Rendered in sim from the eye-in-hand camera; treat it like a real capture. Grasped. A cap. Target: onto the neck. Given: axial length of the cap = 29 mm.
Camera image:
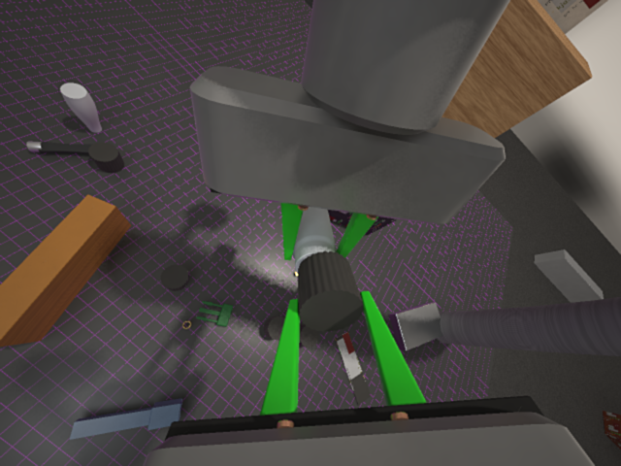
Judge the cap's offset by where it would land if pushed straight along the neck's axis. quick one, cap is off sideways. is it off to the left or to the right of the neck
to the right
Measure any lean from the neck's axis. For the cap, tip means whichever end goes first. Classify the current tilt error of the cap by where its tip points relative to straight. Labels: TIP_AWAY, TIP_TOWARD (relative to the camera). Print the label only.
TIP_AWAY
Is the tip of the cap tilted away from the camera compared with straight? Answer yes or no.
yes
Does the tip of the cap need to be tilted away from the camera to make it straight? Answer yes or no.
no
